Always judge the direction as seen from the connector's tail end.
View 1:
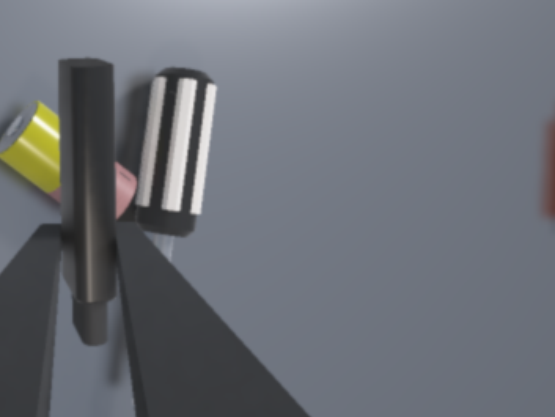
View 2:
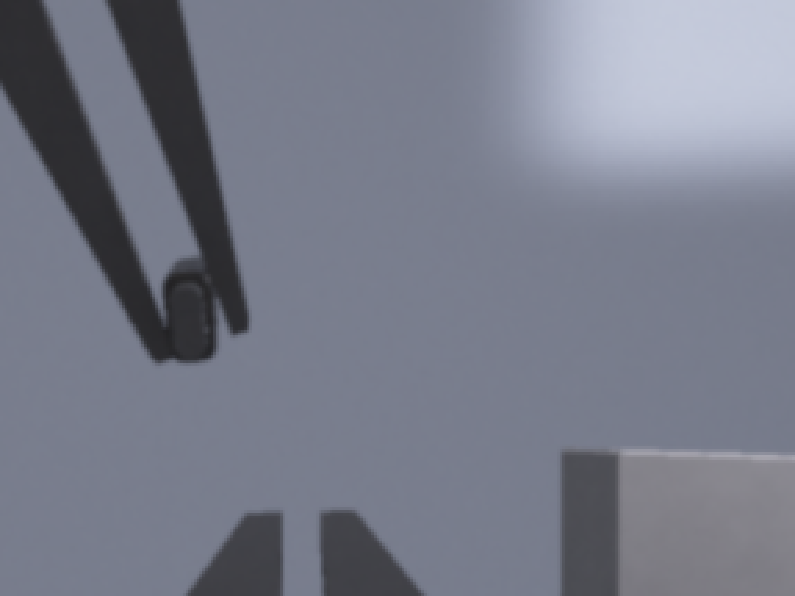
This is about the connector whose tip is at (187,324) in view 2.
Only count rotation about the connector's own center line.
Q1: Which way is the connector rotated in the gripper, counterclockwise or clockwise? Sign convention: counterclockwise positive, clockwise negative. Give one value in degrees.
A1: 14

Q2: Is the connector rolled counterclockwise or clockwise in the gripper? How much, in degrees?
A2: counterclockwise, 14°

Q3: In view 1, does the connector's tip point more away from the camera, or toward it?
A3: away
